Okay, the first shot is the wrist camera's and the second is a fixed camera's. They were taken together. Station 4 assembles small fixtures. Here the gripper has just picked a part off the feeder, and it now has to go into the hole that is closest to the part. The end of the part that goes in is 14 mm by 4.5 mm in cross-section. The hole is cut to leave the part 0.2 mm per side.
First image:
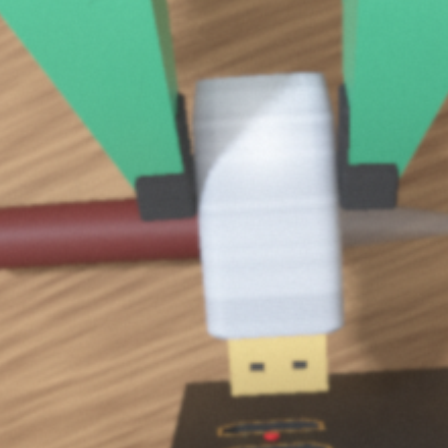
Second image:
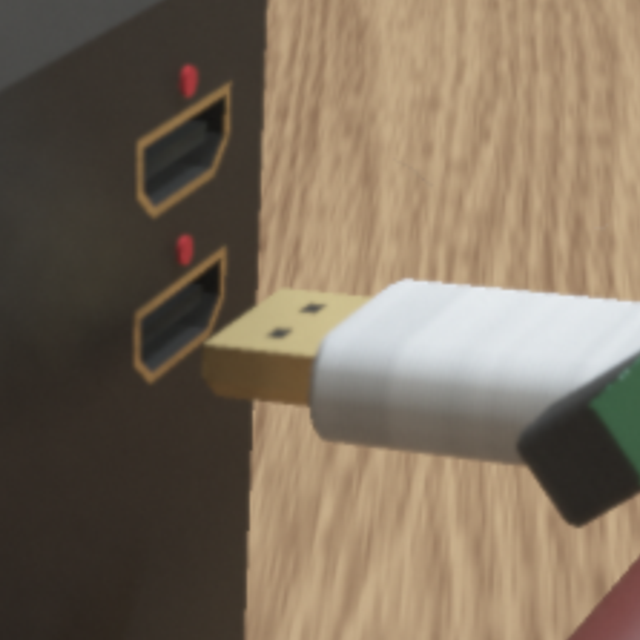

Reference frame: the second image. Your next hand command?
Swing the part's tail end 3° down in the image, pivoting on its tip. Turn it 2° counterclockwise, as seen from its tail end. Move the part 1.1 mm up in the image and 1.4 mm farther from the camera. Then slide it straight in.
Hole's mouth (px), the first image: x=270, y=426
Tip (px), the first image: x=279, y=389
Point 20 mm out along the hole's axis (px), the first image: x=262, y=294
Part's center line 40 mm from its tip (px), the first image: x=262, y=117
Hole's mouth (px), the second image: x=180, y=319
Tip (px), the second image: x=241, y=344
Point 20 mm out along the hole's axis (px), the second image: x=440, y=363
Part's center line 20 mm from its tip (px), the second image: x=509, y=375
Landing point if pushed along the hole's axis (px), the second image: x=170, y=332
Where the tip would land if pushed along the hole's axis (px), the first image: x=281, y=425

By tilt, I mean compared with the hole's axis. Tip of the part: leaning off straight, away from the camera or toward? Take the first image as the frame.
Away

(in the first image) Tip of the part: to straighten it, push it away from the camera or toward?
Toward
